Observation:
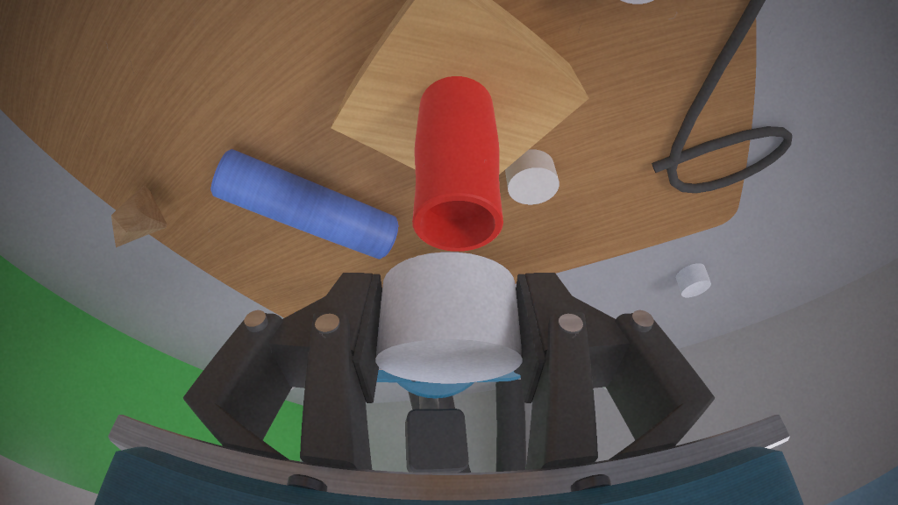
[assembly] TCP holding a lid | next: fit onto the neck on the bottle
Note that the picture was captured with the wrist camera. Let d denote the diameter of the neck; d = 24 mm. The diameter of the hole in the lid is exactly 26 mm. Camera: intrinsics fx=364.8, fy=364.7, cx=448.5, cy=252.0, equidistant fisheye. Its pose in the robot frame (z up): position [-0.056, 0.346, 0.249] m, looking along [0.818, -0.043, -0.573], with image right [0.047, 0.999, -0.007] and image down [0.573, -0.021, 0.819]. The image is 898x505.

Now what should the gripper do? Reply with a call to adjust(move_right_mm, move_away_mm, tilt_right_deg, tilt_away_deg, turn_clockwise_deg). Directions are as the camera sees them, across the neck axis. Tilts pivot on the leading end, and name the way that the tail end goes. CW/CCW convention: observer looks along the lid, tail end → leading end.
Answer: adjust(2.2, 1.9, 0, 0, 0)
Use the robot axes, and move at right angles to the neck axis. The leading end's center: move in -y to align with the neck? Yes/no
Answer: No
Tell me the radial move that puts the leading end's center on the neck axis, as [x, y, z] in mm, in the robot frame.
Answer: [2.0, 2.1, 0.0]
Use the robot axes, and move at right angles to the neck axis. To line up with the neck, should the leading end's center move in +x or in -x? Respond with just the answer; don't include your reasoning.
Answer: +x
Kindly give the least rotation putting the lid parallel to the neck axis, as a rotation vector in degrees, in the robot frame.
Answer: [0, 0, 0]
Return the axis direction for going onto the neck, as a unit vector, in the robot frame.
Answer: [0.00, 0.00, -1.00]
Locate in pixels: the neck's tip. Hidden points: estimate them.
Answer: (457, 226)
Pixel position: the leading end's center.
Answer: (448, 289)
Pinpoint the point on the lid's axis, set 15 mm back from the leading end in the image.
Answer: (448, 351)
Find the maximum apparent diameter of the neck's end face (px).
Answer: 87 px
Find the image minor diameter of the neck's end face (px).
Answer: 55 px
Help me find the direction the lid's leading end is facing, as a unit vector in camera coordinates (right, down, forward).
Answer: [0.00, -0.82, 0.57]
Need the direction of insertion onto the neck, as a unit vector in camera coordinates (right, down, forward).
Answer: [0.01, -0.82, 0.57]
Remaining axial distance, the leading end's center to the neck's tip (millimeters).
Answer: 20 mm
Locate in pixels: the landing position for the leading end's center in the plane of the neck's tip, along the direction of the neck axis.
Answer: (449, 221)
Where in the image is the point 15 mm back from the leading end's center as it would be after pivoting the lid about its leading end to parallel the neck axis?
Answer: (448, 351)
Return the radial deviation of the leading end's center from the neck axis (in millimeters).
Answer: 3 mm
